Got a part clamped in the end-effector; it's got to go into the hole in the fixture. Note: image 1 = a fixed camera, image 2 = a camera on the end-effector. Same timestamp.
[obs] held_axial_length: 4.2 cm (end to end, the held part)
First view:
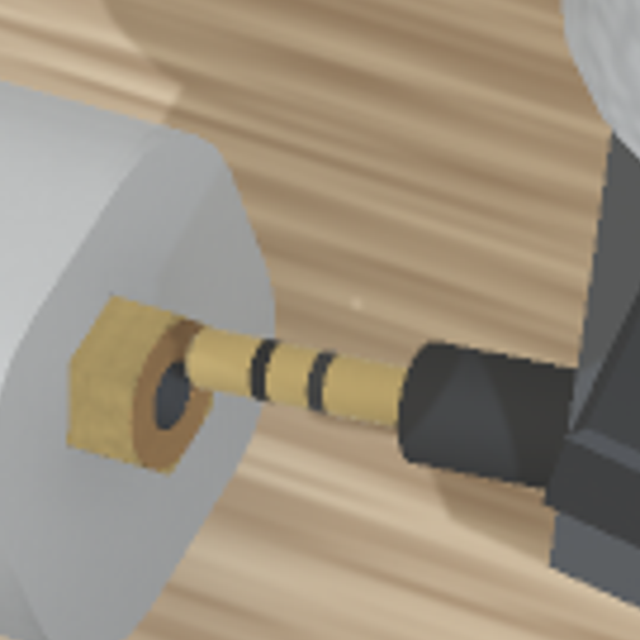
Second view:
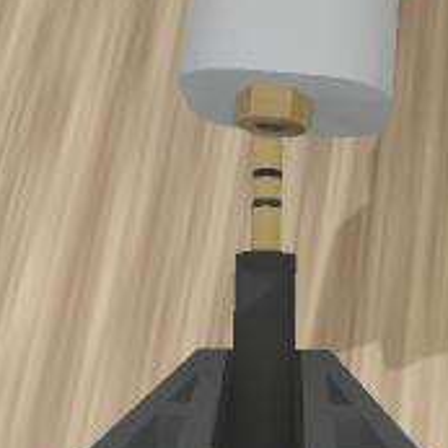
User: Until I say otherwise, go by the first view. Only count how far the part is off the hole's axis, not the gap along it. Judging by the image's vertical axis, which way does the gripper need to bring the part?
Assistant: Down
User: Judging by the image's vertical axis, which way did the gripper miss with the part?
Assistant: Up
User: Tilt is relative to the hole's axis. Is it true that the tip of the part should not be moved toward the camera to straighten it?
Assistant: Yes
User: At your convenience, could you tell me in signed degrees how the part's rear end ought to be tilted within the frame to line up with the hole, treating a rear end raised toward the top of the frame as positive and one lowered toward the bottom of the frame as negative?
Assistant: -4°
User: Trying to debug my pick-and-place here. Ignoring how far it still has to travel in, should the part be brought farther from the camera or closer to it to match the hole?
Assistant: Farther
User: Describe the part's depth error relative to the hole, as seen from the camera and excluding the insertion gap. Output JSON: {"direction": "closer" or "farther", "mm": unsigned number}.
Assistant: {"direction": "closer", "mm": 3.8}
